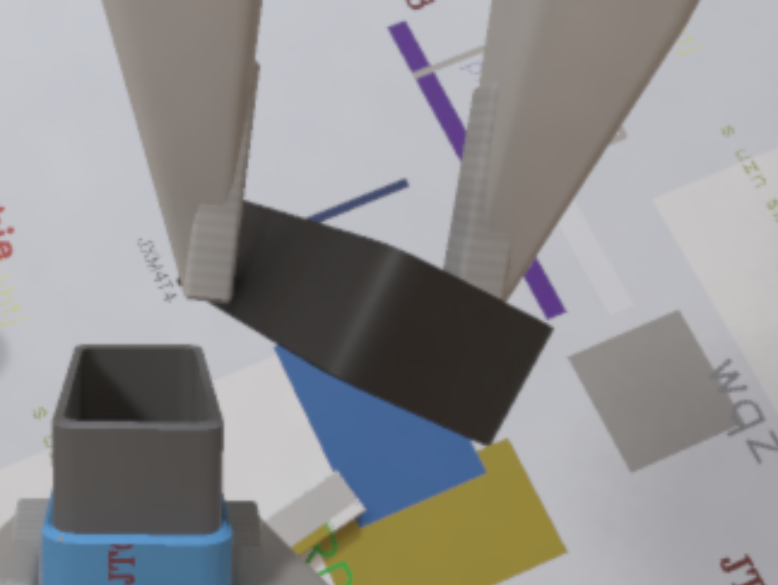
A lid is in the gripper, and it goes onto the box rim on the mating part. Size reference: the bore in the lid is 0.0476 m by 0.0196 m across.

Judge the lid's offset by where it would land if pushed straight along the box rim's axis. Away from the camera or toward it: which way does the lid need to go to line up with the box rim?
away
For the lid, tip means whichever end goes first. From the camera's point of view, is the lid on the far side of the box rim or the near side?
The near side
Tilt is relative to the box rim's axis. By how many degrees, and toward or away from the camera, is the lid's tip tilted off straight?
7 degrees, toward the camera.
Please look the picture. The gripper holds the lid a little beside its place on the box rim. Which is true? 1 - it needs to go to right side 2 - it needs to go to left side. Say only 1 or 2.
2
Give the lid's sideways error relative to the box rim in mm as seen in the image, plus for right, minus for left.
+21.2 mm
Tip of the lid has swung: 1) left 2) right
1
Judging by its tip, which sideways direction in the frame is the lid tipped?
Left
